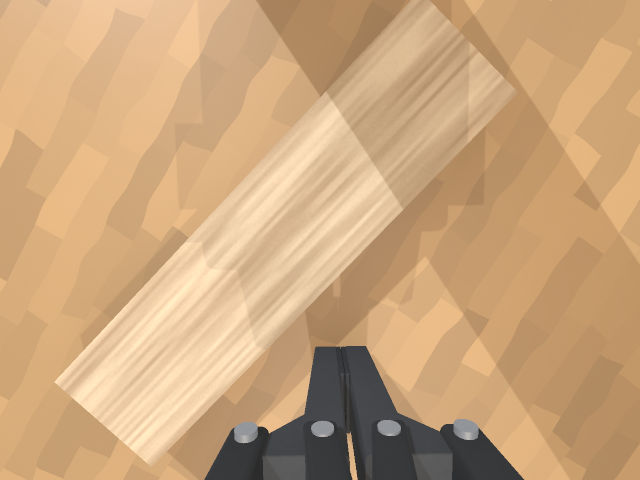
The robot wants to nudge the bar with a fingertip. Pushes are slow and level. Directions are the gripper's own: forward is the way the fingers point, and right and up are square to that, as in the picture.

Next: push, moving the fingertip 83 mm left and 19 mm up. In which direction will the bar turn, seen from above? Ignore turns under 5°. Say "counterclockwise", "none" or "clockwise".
clockwise

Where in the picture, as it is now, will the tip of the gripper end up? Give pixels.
(92, 320)

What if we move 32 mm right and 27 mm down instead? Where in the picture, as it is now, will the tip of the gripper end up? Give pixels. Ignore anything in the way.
(435, 446)
